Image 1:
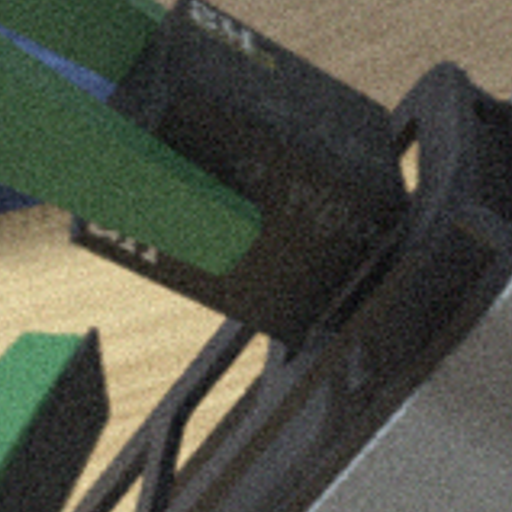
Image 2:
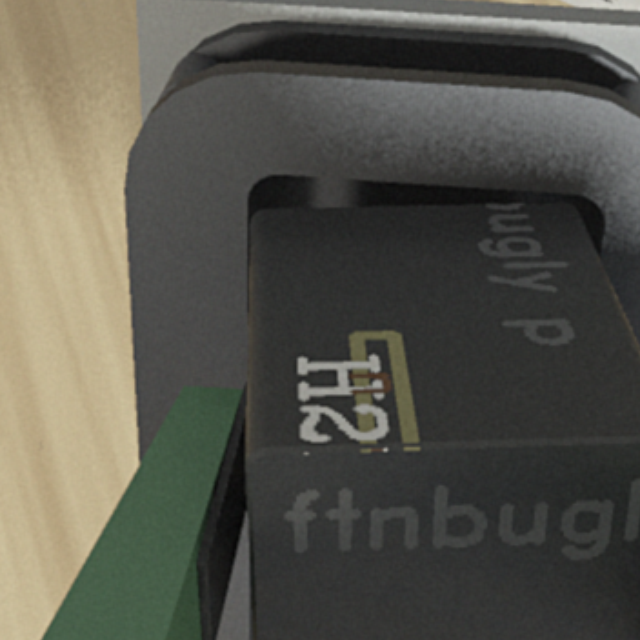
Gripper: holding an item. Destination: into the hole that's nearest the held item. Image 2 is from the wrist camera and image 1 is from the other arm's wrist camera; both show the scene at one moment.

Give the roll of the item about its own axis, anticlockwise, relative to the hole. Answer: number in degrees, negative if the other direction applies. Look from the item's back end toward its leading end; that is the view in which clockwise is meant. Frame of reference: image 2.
1.5
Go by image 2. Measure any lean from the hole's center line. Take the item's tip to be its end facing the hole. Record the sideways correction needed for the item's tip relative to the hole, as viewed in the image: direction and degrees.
Right, 8.2°
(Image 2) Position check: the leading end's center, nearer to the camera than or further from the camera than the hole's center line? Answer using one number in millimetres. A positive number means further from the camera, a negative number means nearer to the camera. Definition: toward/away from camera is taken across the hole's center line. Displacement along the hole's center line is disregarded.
-0.6
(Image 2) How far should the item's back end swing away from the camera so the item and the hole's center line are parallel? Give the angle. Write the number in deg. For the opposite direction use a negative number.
0.5
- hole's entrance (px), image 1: (352, 236)
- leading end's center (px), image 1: (342, 225)
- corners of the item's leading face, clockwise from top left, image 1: (388, 104), (413, 206), (292, 353), (281, 240)
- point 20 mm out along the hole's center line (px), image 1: (248, 173)
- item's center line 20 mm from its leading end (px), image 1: (237, 169)
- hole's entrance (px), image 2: (416, 337)
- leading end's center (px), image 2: (411, 344)
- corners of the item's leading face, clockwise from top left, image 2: (249, 207), (579, 200), (554, 465), (259, 475)
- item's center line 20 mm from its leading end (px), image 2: (432, 462)
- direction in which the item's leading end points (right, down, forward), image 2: [-0.07, -0.48, 0.87]
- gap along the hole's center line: 2.4 mm
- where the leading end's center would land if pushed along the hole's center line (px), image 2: (412, 332)
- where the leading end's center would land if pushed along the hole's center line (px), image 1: (354, 232)
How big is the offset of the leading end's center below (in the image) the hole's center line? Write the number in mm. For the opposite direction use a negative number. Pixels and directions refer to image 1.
-0.8
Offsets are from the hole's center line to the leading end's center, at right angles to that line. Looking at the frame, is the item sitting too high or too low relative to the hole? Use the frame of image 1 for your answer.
Too high
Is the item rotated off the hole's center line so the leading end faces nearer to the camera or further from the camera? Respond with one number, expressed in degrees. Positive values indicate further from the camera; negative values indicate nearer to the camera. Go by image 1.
7.5
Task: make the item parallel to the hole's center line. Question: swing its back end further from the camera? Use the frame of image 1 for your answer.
yes
